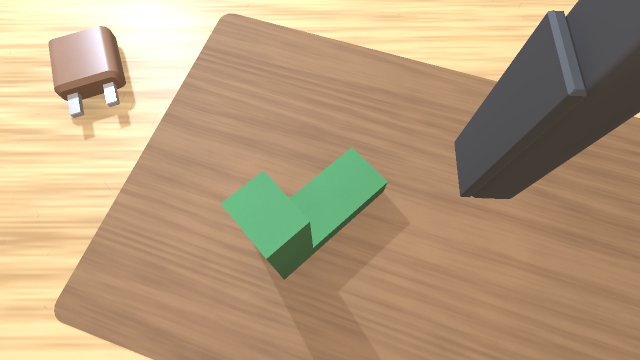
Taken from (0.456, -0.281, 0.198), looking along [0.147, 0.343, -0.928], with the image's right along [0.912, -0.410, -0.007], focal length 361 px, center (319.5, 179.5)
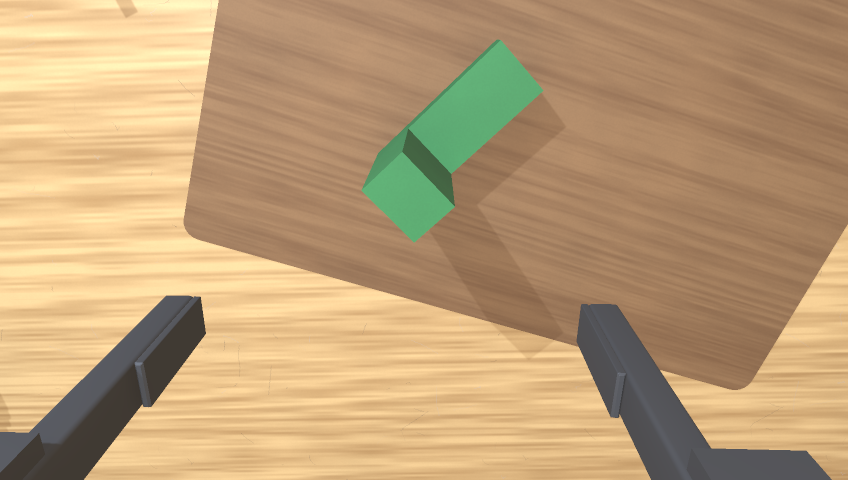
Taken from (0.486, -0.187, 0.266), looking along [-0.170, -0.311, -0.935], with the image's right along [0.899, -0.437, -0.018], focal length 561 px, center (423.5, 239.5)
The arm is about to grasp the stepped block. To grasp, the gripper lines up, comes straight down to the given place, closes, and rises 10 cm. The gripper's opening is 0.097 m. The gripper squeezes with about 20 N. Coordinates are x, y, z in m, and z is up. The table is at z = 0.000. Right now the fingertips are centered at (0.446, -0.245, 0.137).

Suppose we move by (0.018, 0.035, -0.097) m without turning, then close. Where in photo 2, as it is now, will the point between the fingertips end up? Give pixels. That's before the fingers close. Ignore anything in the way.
(408, 110)

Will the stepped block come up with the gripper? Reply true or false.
false

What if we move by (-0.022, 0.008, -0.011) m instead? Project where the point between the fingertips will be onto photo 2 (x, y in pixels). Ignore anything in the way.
(310, 307)

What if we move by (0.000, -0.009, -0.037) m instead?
(411, 286)

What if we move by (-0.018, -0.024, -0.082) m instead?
(392, 286)
